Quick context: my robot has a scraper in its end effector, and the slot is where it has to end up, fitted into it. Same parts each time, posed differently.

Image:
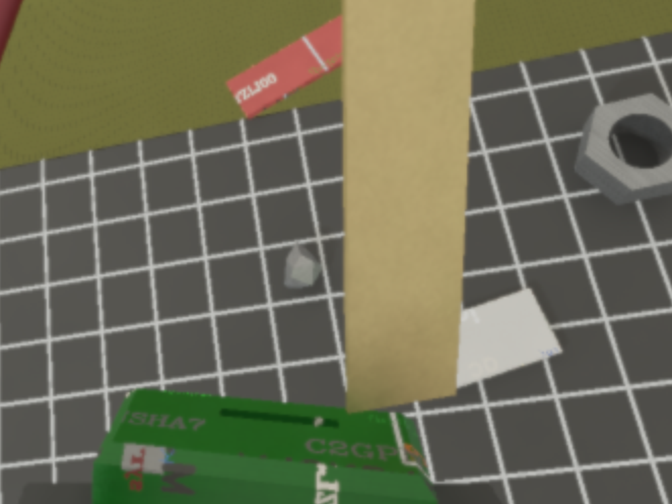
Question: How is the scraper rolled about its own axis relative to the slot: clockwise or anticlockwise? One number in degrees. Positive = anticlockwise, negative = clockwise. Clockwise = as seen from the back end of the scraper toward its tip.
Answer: 18

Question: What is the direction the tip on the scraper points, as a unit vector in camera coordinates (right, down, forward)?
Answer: [0.07, 0.95, 0.31]

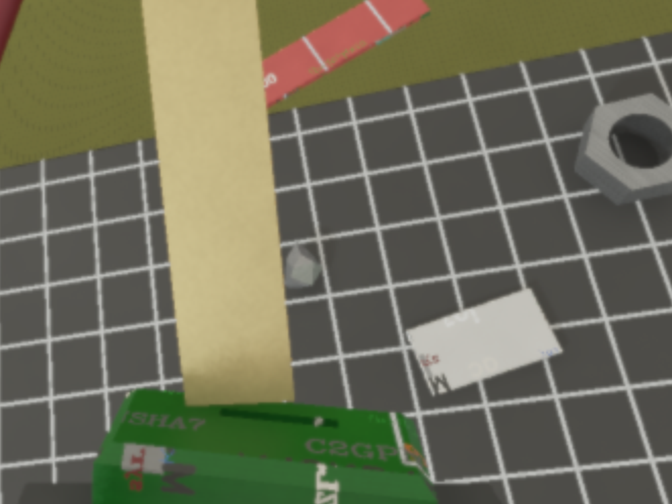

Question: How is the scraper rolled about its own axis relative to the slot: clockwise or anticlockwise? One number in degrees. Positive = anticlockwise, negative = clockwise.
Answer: 0

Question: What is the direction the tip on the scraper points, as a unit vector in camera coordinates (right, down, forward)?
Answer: [0.10, 0.99, 0.06]

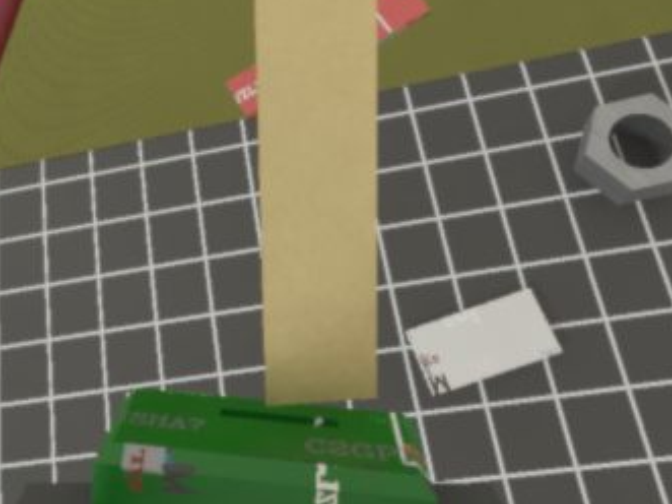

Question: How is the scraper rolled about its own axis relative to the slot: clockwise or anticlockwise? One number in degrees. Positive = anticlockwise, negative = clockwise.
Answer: 12

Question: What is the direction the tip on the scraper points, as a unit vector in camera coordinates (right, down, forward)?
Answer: [0.04, 0.99, 0.16]

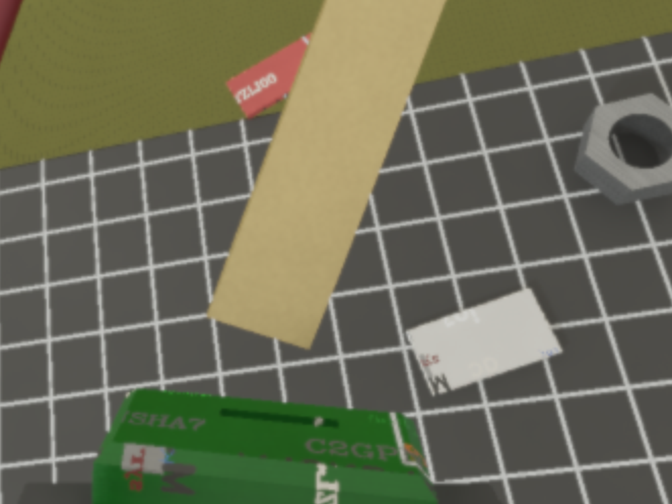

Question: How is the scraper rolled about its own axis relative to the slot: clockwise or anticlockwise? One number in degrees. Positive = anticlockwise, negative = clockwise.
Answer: 18

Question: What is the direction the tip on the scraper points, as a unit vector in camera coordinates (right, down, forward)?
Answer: [-0.35, 0.94, 0.06]

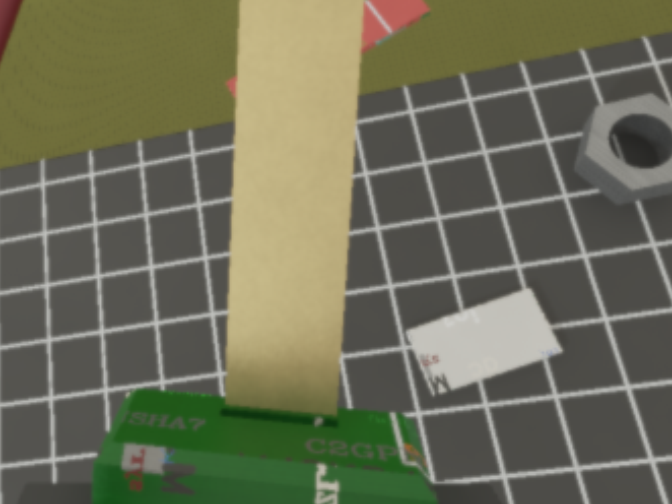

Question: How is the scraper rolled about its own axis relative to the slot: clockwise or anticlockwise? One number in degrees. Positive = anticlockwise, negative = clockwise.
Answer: 0

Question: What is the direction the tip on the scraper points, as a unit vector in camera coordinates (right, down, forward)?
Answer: [-0.03, 0.99, 0.17]

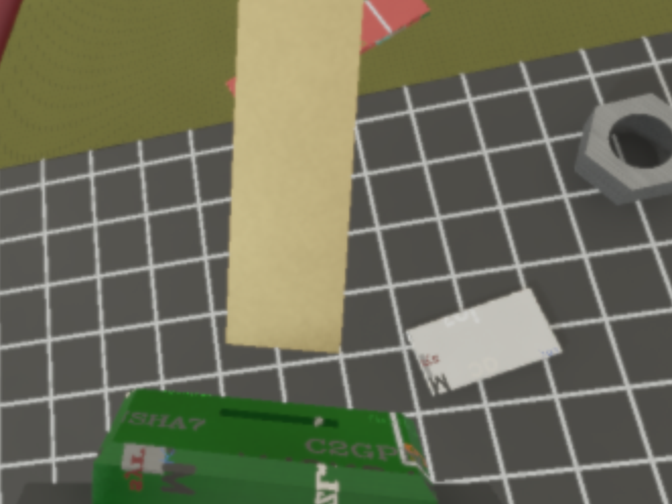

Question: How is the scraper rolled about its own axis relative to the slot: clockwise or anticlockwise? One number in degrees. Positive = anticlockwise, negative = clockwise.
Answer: 0

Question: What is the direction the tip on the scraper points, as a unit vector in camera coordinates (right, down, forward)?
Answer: [-0.03, 0.99, 0.17]

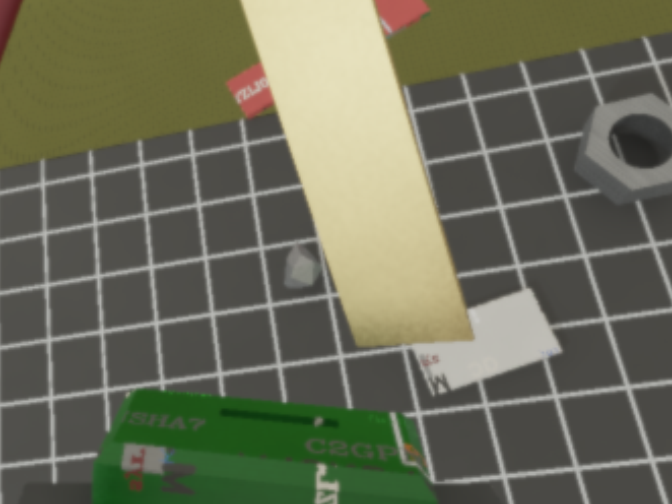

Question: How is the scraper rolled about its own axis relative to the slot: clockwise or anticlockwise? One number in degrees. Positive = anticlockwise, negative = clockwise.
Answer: -23

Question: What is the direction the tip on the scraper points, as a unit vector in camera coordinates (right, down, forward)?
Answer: [0.33, 0.93, 0.17]

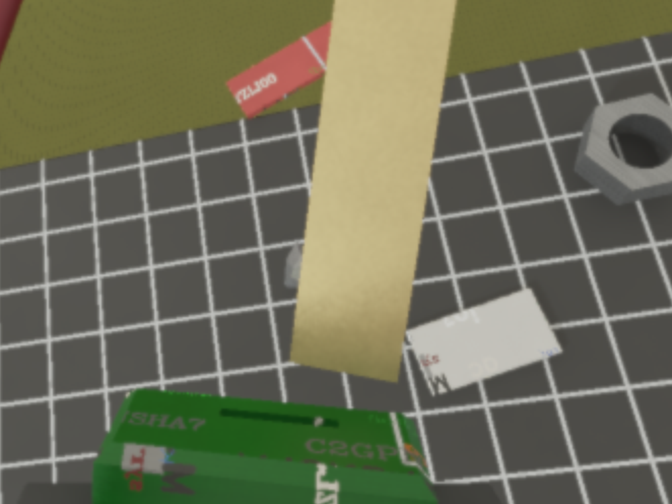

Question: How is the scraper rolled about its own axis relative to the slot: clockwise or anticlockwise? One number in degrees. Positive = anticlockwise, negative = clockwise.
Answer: -5

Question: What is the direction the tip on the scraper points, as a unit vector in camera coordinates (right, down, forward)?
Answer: [-0.09, 0.98, 0.17]
